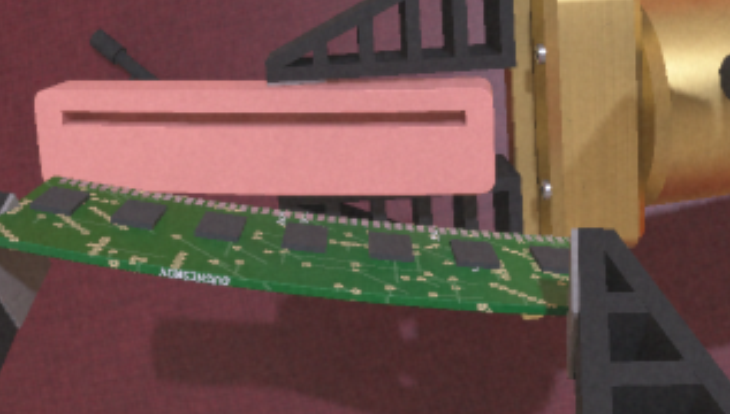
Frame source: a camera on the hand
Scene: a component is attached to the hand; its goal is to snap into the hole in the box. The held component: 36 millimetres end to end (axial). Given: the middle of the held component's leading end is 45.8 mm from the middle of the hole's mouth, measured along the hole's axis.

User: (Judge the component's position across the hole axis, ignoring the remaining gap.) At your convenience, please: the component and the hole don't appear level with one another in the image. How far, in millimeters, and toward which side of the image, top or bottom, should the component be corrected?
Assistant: Toward the top, 8.0 mm
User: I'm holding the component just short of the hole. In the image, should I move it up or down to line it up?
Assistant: up
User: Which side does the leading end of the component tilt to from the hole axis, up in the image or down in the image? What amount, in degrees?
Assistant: down, 1.6 degrees
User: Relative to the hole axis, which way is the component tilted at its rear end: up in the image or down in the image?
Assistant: up
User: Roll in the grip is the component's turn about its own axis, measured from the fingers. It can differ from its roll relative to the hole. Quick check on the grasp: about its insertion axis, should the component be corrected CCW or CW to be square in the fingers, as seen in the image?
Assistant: CCW
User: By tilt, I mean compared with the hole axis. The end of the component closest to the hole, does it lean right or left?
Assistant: It leans left.
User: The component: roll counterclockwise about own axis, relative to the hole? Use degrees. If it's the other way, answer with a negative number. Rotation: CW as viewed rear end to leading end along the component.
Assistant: -9.1
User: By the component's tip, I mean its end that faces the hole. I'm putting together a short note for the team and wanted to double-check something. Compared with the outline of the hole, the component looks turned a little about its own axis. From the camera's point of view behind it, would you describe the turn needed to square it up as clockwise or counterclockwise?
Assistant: Counterclockwise
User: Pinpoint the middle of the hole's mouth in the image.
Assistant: (251, 120)
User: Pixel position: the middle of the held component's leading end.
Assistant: (313, 217)
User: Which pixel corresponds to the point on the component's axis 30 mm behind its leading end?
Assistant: (303, 275)
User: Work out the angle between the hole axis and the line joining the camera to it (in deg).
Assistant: 19.5 degrees
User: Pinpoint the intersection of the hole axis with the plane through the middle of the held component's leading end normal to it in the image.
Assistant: (188, 171)
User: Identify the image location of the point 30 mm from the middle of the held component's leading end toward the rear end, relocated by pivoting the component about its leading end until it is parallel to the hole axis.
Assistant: (276, 280)
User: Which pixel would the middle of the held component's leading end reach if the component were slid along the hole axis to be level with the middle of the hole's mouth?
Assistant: (350, 155)
